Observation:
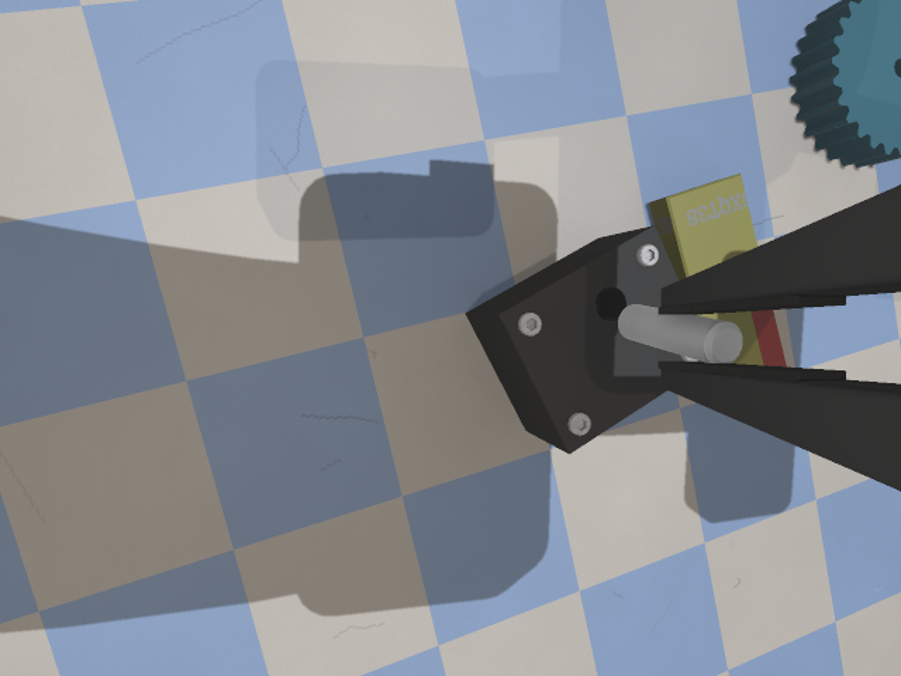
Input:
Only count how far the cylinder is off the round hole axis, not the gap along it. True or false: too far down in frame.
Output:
True

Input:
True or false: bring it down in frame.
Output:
False

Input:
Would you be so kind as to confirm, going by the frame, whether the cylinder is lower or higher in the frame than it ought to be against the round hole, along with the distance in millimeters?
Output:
Lower, 4.0 mm

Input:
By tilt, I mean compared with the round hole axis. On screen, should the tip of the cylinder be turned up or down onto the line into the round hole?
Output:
down

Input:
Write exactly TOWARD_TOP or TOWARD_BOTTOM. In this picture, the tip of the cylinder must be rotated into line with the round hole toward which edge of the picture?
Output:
TOWARD_BOTTOM

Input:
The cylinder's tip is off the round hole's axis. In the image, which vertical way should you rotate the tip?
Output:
Down
